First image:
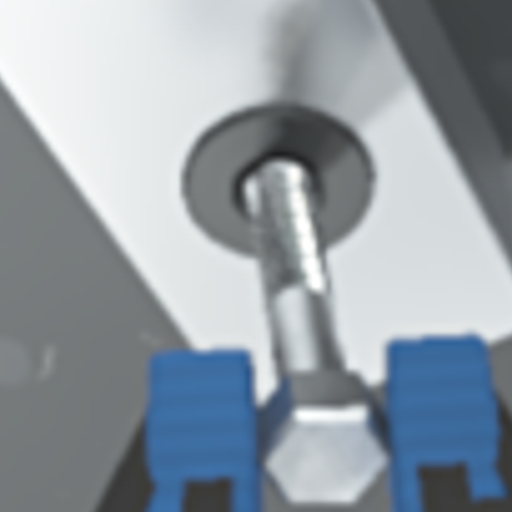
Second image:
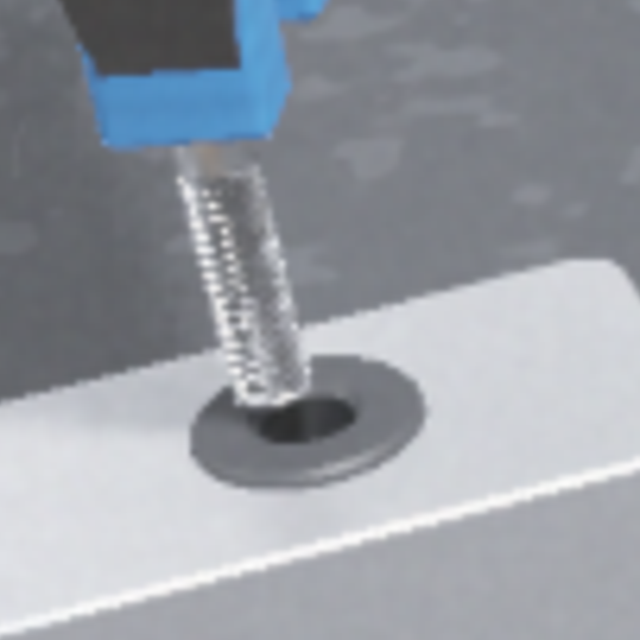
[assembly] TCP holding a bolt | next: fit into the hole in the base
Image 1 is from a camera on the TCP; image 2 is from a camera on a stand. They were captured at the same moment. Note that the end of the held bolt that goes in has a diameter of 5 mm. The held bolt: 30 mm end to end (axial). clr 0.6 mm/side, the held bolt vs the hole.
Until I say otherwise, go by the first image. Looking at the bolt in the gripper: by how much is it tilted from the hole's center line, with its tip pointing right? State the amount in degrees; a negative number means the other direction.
-5

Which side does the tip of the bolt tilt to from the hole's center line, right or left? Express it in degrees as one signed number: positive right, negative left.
-5

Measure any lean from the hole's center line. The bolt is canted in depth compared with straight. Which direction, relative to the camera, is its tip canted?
Away from the camera

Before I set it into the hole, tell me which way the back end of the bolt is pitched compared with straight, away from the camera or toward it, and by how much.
Toward the camera by 4°

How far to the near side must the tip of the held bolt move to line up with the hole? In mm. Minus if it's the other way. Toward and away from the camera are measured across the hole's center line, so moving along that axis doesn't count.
-1.7

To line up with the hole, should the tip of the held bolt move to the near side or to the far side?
far side
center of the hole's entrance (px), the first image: (278, 191)
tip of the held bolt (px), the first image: (278, 187)
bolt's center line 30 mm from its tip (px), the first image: (326, 461)
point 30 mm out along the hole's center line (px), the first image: (290, 486)
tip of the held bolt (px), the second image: (274, 390)
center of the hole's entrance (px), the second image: (305, 412)
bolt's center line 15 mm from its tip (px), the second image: (217, 166)
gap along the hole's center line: 1.6 mm
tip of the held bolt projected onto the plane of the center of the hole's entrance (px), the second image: (279, 413)
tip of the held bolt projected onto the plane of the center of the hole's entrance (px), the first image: (277, 173)
